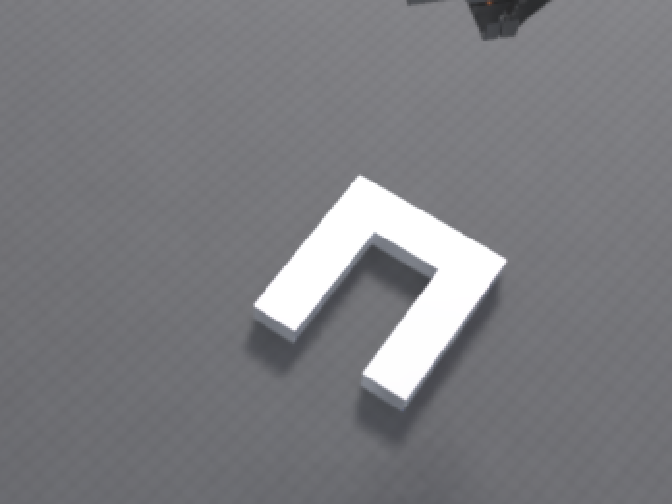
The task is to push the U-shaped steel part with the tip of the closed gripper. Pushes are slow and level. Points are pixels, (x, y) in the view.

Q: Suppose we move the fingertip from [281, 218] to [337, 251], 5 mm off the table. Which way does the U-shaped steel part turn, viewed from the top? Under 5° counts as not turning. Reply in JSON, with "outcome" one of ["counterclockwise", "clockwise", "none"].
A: {"outcome": "none"}
